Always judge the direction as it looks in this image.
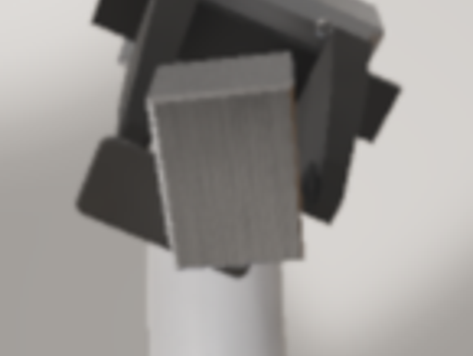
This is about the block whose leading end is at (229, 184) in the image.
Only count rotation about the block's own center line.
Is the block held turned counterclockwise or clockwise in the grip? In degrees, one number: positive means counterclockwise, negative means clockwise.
29
